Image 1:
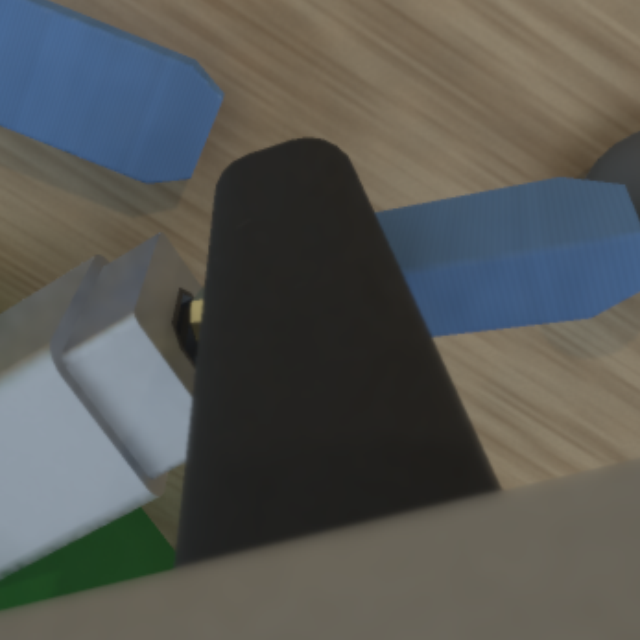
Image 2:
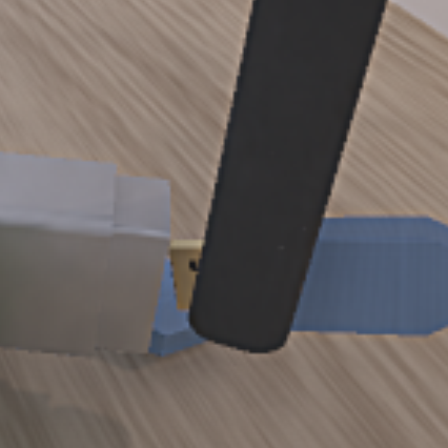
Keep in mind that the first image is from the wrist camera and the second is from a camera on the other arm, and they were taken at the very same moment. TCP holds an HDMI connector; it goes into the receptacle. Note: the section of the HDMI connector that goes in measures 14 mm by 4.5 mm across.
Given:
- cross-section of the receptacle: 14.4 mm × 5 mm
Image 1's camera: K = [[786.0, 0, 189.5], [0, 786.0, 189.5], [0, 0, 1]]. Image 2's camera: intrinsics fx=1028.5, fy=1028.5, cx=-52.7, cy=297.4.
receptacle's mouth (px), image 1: [190, 324]
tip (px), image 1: [208, 299]
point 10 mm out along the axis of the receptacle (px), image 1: [256, 286]
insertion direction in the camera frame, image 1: [-0.83, 0.51, 0.22]
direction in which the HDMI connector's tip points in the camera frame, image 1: [-0.88, 0.20, 0.43]
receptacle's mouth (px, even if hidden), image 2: [158, 267]
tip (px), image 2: [175, 273]
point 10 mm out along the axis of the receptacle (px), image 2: [212, 273]
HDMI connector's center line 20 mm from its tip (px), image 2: [285, 274]
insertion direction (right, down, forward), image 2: [-0.99, -0.11, 0.11]
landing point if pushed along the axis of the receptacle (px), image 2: [156, 271]
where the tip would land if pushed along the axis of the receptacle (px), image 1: [186, 312]
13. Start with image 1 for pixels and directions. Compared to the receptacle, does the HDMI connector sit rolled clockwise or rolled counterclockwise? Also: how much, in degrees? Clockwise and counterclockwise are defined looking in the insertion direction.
2.9° clockwise
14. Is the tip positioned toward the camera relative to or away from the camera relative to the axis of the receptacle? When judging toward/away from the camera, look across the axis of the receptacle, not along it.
away
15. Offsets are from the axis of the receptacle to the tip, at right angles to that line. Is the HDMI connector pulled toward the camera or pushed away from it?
pushed
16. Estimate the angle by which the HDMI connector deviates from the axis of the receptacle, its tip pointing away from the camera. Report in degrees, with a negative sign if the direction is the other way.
+11.5
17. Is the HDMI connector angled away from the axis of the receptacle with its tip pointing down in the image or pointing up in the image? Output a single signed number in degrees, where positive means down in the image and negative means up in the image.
-18.8
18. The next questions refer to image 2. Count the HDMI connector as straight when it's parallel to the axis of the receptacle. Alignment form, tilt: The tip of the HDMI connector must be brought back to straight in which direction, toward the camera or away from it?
The tip must be brought back 21.3° toward the camera.
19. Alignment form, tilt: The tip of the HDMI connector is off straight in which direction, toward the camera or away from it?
The tip is off straight by 21.3° away from the camera.
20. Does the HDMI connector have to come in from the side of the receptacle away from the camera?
Yes
